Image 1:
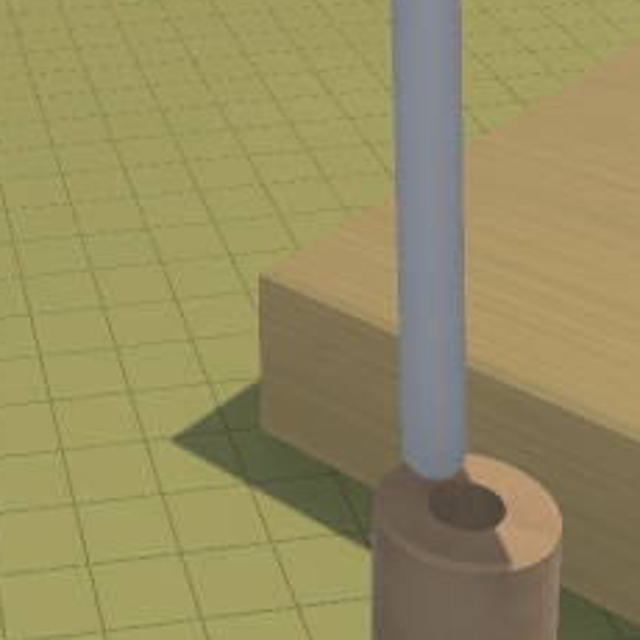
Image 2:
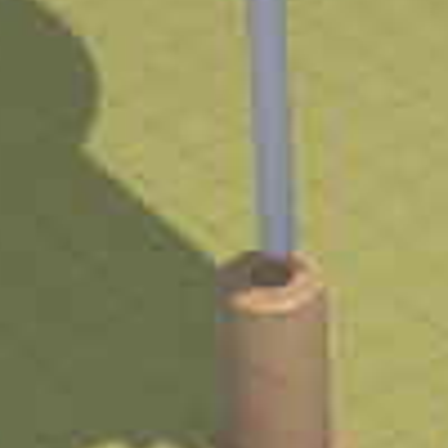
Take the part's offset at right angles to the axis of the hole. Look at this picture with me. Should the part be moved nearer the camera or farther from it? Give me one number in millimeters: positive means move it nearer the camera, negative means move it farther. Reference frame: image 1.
+1.6 mm
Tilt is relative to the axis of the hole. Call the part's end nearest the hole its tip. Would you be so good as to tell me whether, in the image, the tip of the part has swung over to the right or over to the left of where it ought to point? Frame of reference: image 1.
It has swung 2° over to the right.
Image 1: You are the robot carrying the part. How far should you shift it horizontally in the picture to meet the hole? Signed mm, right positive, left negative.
+2.1 mm
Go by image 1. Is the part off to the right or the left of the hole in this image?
The left
